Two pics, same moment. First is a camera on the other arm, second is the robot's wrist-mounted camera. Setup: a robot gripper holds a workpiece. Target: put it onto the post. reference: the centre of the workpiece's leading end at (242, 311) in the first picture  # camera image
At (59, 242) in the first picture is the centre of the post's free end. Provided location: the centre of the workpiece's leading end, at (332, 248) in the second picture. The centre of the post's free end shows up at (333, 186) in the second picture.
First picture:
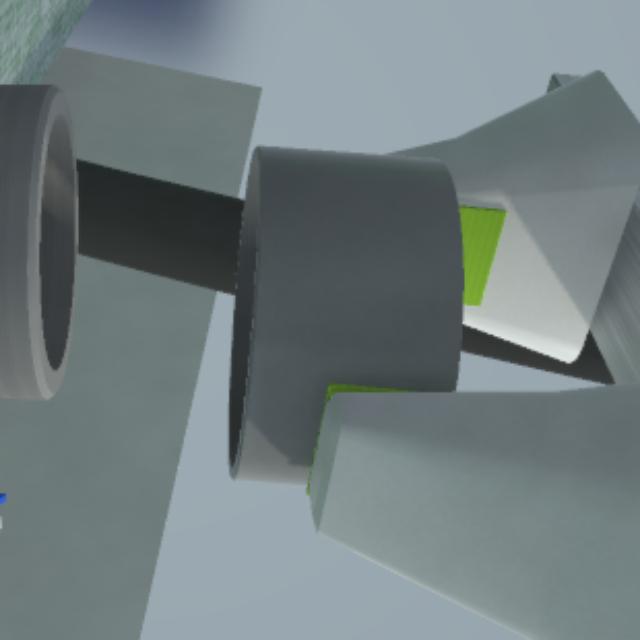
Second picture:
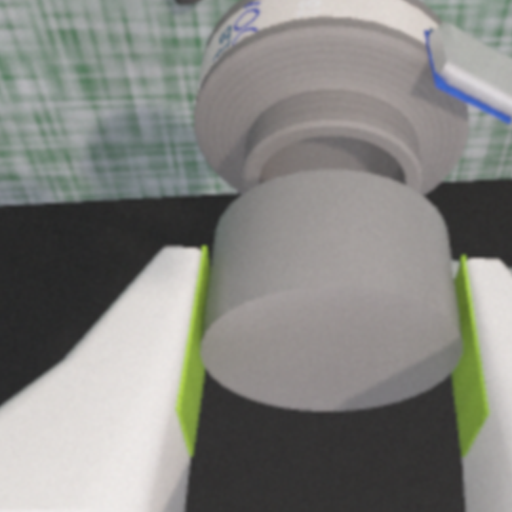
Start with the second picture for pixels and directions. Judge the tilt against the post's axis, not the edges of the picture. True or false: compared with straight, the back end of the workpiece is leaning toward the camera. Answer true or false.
true

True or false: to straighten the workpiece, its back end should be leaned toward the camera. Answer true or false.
false

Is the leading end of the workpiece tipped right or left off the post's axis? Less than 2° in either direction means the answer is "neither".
neither

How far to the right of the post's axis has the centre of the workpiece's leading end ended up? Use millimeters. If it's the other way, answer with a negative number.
-0.1

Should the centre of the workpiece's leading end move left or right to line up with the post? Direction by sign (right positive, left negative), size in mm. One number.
0.1

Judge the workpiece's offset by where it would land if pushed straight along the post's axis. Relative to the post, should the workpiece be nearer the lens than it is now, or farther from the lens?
Farther

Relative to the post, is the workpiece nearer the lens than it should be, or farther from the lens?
Nearer
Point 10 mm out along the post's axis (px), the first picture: (140, 243)
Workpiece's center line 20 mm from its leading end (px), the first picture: (401, 323)
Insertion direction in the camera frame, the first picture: [-1.00, -0.02, 0.08]
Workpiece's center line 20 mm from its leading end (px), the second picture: (333, 345)
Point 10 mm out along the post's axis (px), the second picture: (333, 224)
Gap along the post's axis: 22.6 mm
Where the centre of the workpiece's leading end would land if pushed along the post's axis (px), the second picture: (332, 154)
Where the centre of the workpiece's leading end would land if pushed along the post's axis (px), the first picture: (64, 306)
